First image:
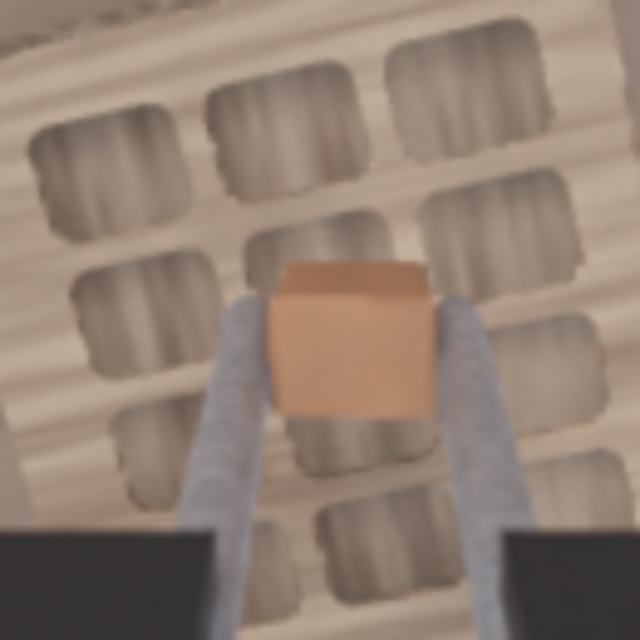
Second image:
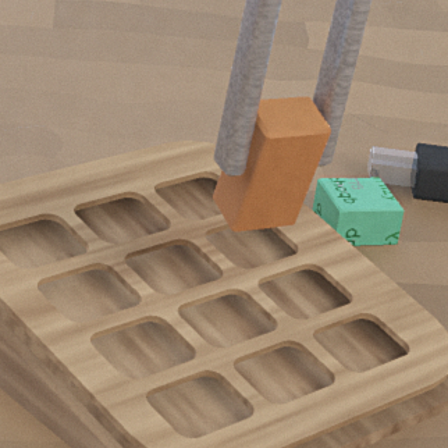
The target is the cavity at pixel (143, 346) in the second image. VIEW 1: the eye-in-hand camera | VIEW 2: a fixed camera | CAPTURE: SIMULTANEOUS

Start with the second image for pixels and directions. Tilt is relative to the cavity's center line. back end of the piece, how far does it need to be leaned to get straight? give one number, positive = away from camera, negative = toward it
+6°

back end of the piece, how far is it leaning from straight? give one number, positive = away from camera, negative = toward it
-6°

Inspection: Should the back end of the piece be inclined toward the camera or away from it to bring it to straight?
The back end should be inclined 6° away from the camera.

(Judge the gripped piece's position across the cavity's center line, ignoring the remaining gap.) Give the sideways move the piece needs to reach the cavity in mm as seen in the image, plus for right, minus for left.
-17 mm

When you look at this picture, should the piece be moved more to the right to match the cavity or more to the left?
left

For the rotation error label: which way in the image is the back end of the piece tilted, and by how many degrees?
Right, 3°

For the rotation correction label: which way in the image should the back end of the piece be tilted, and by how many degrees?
Left, 3°

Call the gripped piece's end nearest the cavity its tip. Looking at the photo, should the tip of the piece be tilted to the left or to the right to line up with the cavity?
To the right.

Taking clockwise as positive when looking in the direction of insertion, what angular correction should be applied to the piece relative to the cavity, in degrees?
-14°

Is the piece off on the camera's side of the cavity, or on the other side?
the other side

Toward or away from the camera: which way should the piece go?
Toward the camera

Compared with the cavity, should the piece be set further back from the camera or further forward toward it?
Further forward
